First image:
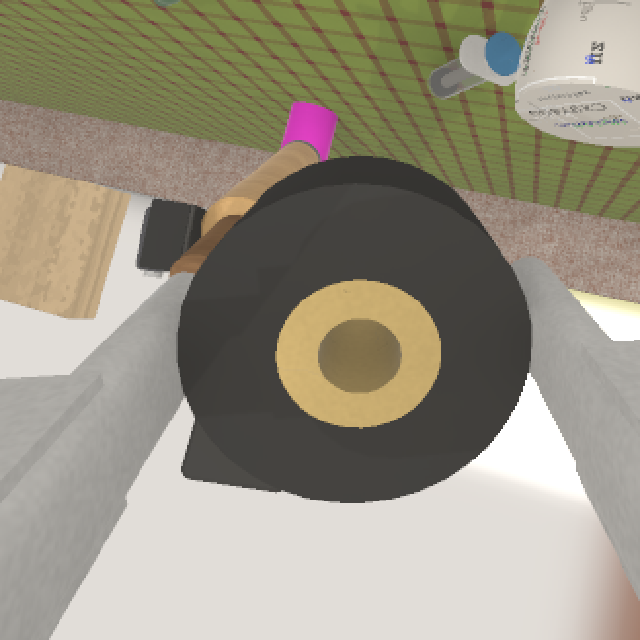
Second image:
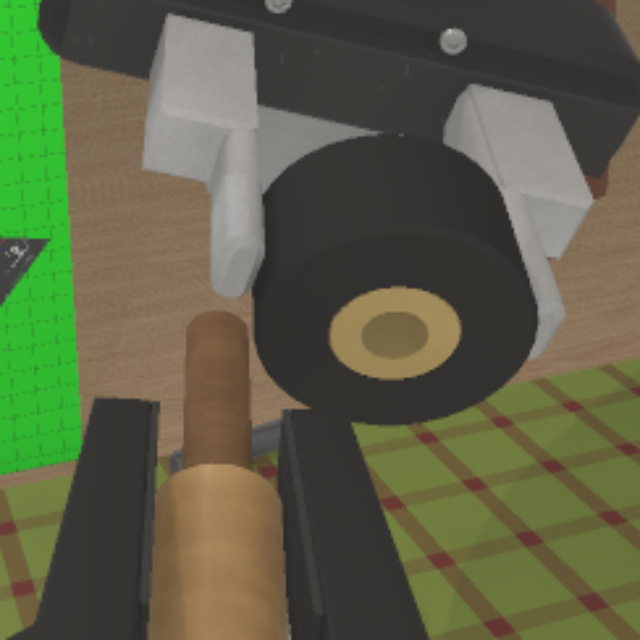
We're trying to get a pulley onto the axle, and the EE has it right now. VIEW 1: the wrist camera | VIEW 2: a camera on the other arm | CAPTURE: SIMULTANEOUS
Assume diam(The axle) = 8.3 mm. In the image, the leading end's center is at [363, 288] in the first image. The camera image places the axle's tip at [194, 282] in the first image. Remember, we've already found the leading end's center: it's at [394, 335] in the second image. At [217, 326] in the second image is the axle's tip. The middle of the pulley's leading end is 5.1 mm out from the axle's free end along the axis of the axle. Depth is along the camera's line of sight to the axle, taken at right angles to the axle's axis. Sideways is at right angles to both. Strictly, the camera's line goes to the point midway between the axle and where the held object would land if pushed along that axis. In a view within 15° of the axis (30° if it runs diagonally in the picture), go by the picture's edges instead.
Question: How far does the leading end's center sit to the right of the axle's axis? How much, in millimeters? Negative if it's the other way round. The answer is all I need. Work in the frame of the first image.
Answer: +23
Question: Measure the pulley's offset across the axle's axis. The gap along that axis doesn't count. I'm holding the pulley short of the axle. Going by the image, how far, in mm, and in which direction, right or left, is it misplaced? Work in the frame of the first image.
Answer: 23 mm, right
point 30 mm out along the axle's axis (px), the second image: [217, 186]
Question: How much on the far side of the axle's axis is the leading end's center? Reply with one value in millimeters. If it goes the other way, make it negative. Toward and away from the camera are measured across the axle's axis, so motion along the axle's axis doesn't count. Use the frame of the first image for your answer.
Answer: -12
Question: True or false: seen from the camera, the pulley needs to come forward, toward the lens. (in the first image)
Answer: False
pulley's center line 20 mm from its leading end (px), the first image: [360, 353]
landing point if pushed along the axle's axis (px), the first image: [364, 276]
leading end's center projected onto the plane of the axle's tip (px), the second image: [399, 363]
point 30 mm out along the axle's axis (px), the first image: [102, 389]
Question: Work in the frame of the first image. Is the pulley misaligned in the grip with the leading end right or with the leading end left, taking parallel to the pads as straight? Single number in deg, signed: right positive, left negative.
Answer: 0
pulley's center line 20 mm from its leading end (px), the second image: [378, 239]
